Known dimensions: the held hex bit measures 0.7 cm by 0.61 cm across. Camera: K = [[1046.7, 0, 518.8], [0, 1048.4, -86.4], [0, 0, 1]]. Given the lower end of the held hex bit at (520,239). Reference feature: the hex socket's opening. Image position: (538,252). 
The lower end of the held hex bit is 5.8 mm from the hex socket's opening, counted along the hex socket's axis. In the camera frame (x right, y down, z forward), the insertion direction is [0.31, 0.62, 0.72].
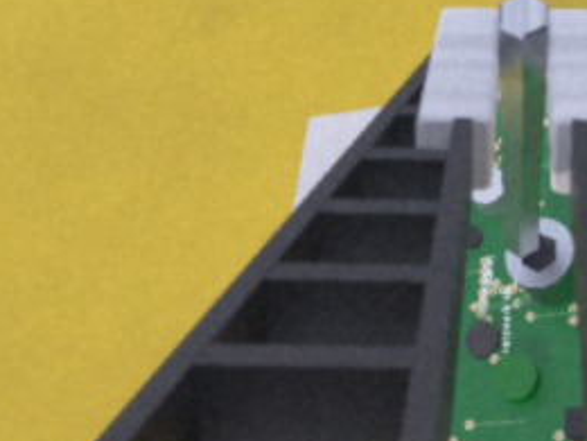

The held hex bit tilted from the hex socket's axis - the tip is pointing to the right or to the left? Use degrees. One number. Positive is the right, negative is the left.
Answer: -19
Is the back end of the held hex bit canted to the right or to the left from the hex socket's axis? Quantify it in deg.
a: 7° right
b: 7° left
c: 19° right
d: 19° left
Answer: c
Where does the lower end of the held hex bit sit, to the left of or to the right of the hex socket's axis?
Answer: Left
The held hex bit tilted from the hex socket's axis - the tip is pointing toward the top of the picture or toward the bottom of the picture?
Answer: Up
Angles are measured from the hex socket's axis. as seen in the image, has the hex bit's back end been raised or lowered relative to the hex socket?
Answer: it's been lowered.
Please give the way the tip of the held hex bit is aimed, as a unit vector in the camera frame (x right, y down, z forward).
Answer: [0.00, 0.62, 0.78]
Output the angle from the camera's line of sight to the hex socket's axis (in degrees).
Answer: 29°
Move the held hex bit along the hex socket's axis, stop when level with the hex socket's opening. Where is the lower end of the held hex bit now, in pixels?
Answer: (530,252)
